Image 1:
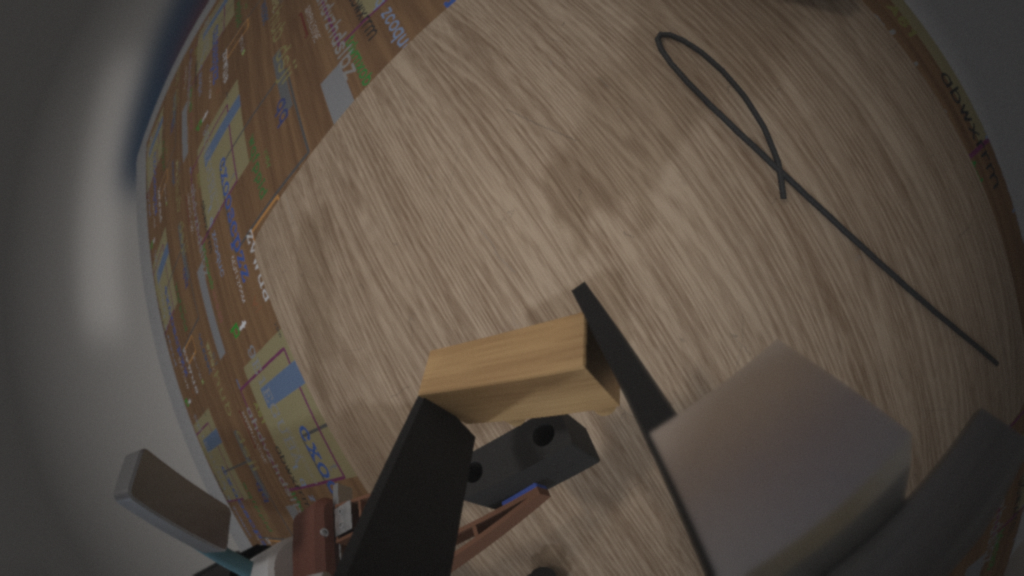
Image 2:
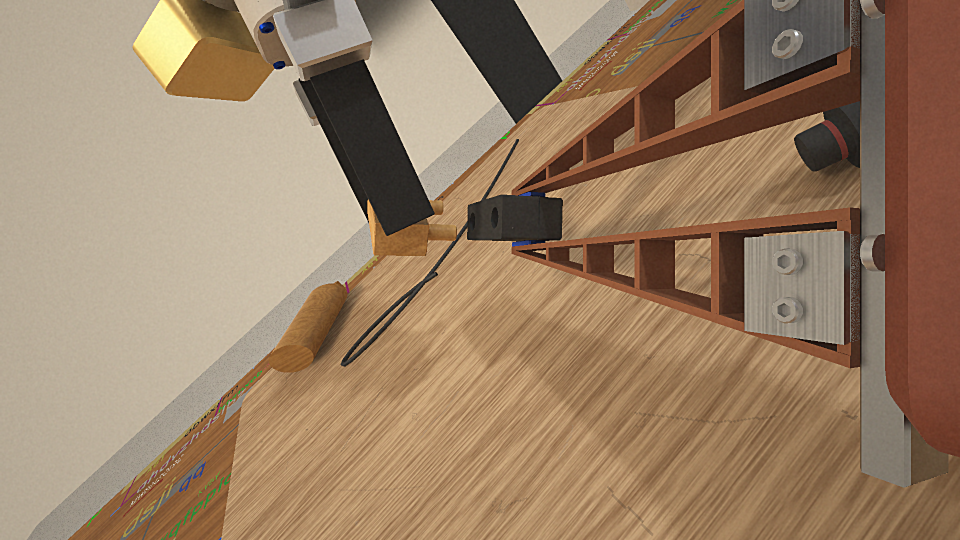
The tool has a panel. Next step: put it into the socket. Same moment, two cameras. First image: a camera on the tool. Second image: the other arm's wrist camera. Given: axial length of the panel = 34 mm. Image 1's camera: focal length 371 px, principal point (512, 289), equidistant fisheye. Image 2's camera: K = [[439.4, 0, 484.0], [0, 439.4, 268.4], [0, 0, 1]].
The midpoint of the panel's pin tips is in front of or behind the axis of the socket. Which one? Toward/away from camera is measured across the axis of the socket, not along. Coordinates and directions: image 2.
Behind
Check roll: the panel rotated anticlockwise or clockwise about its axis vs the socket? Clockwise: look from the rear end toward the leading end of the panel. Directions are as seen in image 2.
Clockwise
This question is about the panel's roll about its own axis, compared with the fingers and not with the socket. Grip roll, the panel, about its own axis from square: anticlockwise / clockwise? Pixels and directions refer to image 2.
Clockwise
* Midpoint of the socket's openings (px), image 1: (507, 454)
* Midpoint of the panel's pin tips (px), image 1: (560, 412)
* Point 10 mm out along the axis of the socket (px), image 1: (489, 445)
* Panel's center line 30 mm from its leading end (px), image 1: (501, 365)
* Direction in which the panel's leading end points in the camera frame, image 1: [0.54, 0.59, 0.59]
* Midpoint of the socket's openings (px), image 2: (482, 219)
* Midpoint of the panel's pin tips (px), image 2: (448, 219)
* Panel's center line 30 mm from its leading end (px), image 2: (379, 216)
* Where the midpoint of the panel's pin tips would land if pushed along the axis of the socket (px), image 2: (465, 220)
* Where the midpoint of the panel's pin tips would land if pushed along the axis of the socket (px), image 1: (572, 421)
